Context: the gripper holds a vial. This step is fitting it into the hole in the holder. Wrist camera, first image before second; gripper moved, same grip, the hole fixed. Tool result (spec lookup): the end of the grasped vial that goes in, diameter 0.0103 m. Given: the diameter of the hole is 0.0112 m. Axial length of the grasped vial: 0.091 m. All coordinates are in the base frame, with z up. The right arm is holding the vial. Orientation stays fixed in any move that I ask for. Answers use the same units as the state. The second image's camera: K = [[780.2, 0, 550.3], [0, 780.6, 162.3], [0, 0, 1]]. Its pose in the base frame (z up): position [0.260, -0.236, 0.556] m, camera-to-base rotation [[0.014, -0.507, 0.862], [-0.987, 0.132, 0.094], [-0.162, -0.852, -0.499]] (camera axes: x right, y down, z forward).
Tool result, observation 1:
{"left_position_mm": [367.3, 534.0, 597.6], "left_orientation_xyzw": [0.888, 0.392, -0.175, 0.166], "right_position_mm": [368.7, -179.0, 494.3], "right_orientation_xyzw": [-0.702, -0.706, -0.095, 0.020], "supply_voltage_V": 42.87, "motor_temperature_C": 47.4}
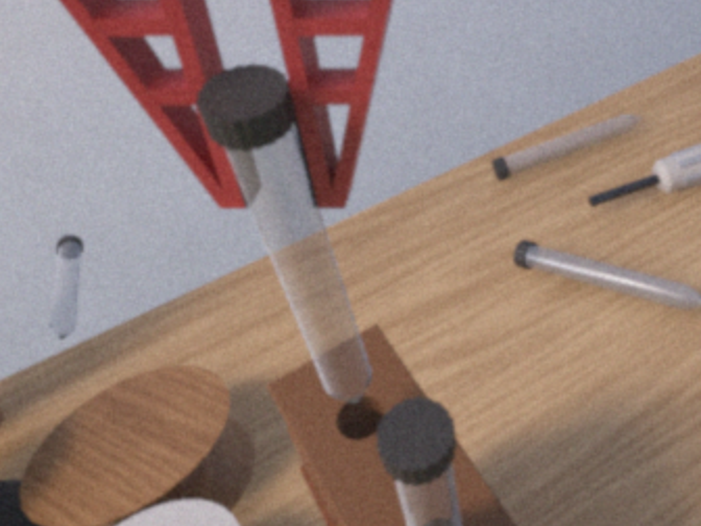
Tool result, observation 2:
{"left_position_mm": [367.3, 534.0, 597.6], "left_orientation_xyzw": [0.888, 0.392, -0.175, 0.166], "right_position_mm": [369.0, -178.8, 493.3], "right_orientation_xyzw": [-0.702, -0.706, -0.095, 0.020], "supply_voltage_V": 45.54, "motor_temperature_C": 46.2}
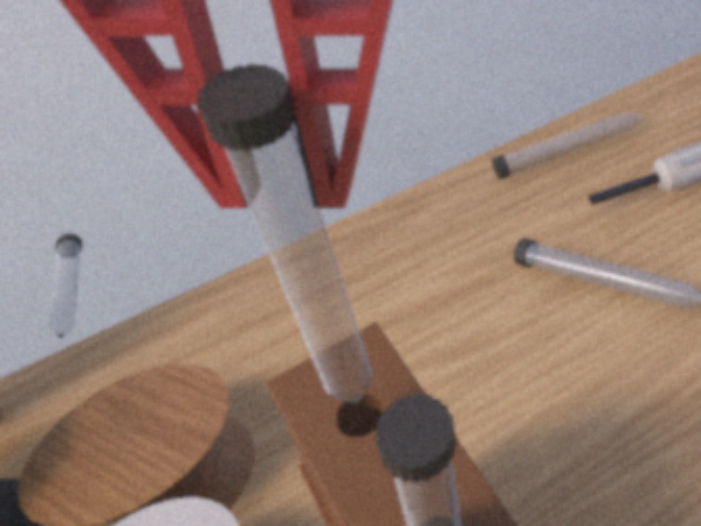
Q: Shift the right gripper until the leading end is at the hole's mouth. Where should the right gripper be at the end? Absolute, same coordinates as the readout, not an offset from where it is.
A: [371.2, -177.0, 485.4]
